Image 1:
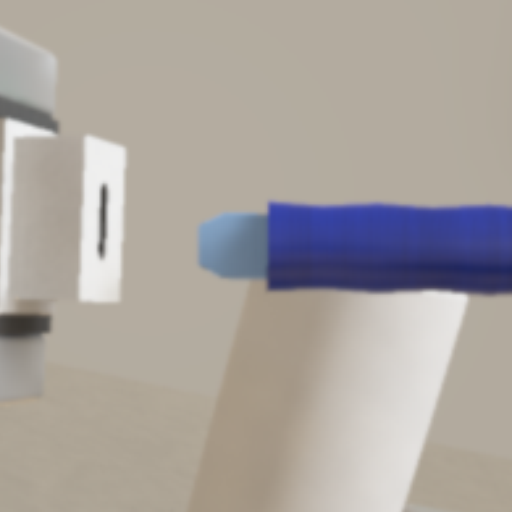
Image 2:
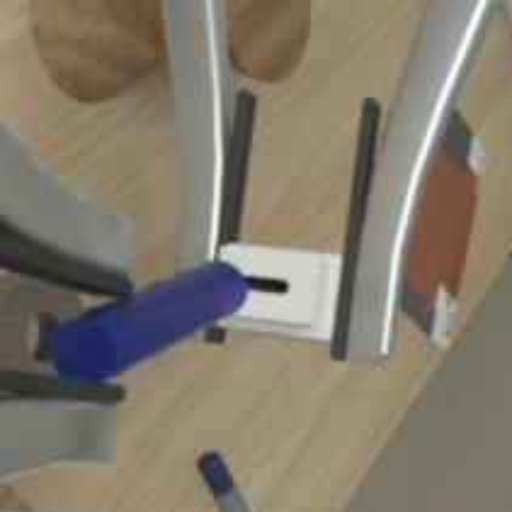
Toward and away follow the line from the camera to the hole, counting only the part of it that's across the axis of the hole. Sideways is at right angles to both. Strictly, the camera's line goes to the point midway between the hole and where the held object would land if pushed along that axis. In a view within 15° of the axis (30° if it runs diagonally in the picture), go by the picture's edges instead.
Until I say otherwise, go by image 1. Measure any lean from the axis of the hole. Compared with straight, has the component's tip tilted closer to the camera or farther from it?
Closer to the camera.
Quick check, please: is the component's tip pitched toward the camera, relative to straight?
Yes
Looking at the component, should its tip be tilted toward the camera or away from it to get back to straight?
away
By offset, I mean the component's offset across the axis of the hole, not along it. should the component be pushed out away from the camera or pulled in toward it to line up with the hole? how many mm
pulled in toward the camera, 0.9 mm
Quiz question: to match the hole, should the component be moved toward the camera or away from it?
Toward it
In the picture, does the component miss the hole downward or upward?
It misses downward in the picture.
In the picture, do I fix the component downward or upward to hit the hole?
Fix it upward in the picture.
